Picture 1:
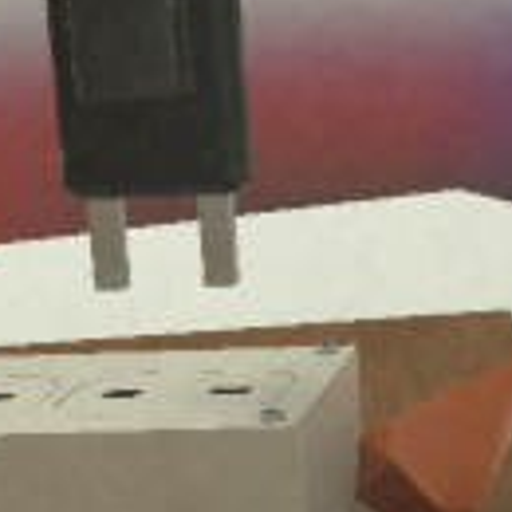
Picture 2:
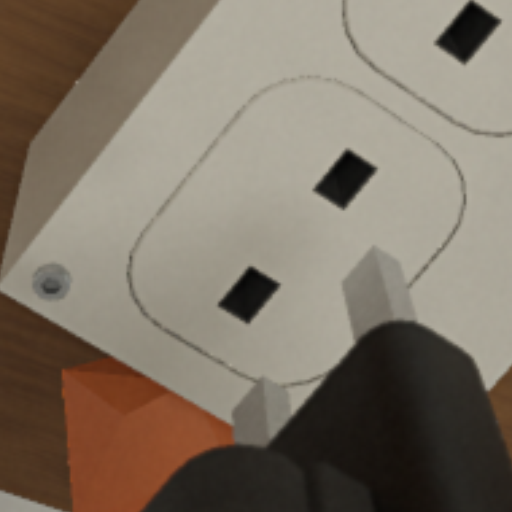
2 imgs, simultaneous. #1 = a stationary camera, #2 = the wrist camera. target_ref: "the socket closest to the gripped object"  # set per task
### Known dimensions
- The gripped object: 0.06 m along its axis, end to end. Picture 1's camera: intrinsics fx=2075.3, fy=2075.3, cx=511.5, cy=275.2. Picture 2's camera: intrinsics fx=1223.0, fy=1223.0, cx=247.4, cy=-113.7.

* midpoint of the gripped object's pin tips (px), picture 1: [167, 287]
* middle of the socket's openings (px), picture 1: [176, 392]
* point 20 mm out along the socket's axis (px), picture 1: [167, 293]
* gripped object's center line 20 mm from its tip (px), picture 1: [159, 187]
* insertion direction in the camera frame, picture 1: [0.05, 0.98, 0.18]
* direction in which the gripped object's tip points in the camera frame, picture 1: [0.05, 0.98, 0.18]
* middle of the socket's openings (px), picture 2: [296, 238]
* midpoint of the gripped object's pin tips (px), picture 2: [314, 334]
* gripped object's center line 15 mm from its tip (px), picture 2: [329, 421]
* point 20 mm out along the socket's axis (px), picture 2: [312, 328]
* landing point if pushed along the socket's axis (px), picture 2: [297, 238]
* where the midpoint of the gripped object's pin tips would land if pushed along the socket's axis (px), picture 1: [176, 392]
